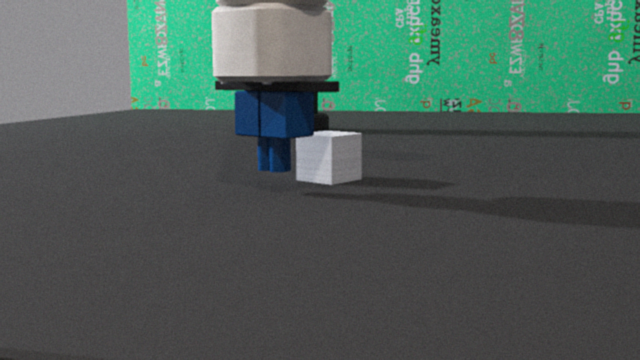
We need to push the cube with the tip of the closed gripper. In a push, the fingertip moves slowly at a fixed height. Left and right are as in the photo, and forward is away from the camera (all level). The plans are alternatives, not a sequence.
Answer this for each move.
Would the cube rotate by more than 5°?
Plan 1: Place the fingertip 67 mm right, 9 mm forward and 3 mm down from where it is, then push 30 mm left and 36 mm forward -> No
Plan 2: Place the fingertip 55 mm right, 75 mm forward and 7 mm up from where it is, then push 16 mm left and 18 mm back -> No
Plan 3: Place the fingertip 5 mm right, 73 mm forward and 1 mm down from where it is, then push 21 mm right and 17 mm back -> No
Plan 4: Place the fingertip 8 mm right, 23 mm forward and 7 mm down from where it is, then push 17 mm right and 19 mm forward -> No
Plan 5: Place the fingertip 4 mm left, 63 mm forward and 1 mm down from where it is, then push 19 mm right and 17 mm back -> Yes
